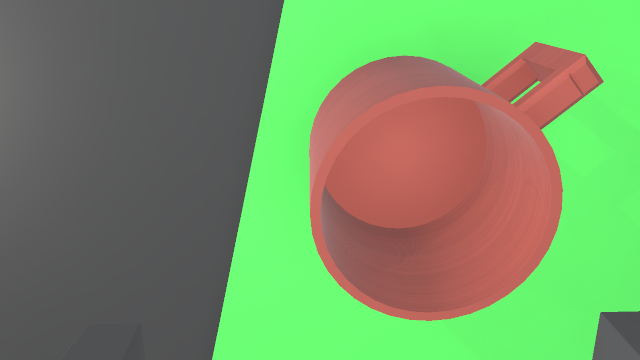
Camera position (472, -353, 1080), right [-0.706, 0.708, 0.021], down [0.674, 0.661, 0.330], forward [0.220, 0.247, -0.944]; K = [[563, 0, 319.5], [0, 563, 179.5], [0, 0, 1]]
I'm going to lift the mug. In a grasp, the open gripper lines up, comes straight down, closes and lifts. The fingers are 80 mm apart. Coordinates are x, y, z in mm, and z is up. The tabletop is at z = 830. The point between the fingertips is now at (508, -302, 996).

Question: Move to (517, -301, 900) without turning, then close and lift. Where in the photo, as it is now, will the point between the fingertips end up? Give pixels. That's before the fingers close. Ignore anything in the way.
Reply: (324, 194)

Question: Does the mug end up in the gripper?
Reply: Yes
